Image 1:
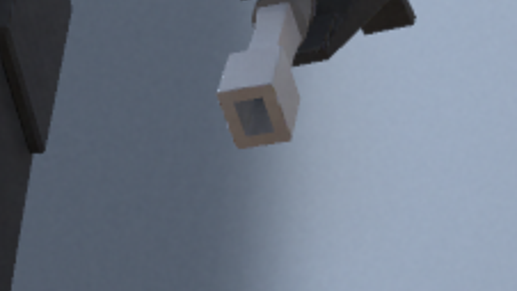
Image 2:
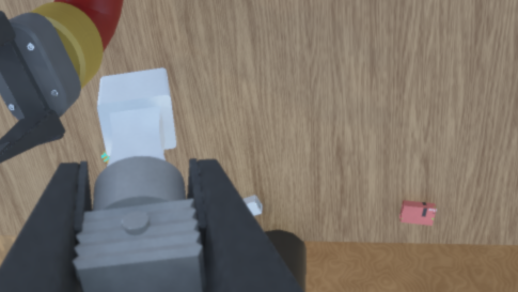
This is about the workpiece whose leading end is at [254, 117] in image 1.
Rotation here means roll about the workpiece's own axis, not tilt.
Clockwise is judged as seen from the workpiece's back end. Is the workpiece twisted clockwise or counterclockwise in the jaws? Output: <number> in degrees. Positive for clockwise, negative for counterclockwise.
-7.2
